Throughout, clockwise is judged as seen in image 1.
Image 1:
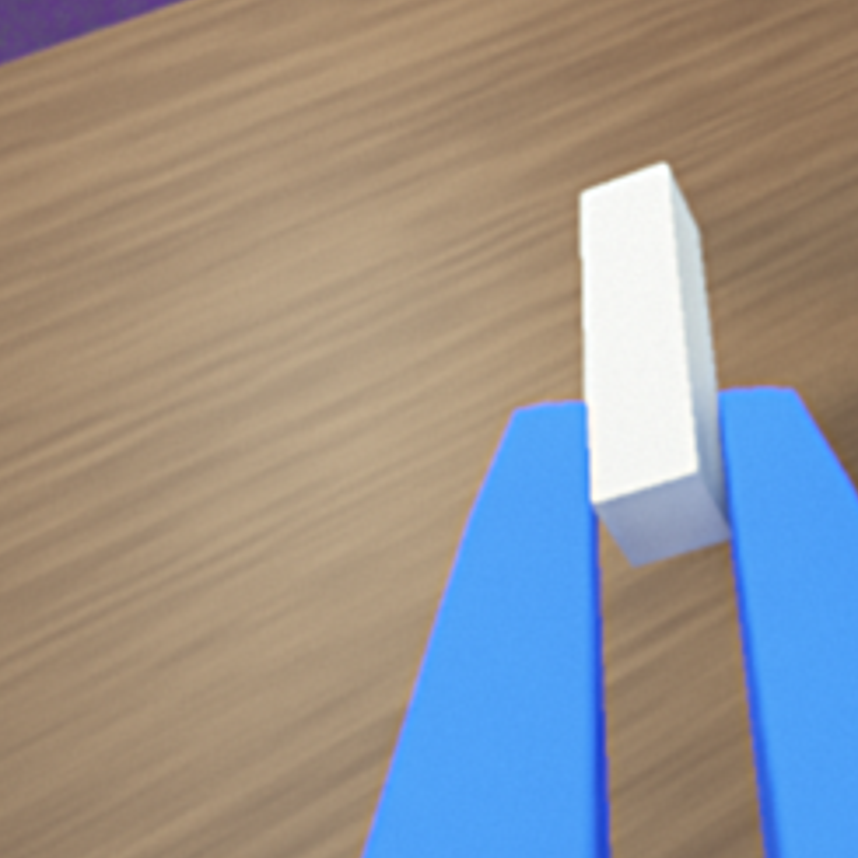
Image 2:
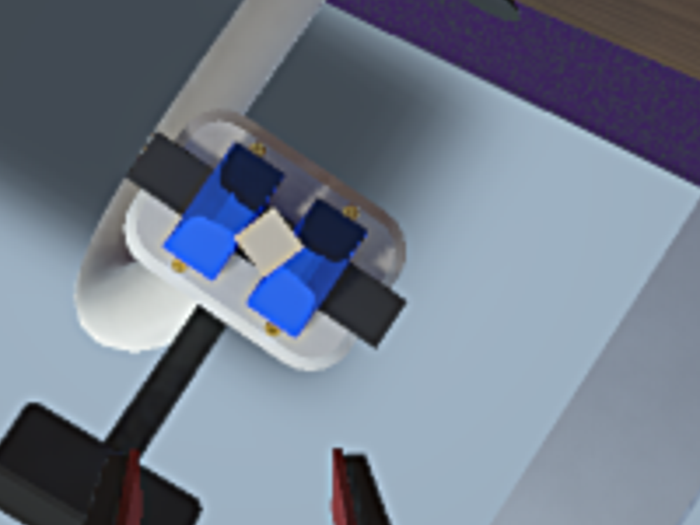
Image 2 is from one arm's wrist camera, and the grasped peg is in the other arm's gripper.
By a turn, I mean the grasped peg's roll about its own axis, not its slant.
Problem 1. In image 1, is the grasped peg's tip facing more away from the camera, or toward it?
Away
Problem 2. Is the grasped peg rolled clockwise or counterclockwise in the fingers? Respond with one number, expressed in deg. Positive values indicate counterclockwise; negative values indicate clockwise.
19
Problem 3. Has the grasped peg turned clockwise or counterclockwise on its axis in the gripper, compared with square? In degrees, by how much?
19° counterclockwise
